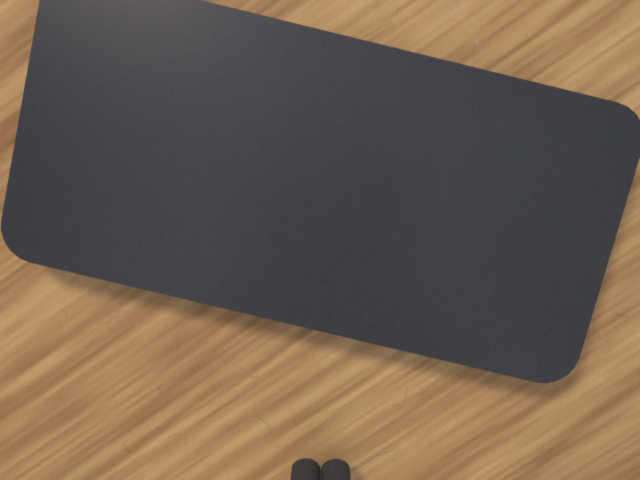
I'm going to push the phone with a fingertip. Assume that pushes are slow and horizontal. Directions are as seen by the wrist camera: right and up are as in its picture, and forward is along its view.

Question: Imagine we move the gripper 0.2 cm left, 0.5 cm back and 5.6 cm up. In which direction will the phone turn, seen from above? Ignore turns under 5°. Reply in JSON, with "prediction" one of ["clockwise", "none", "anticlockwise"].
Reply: {"prediction": "none"}

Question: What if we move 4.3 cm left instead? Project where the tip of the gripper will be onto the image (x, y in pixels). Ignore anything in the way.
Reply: [147, 471]
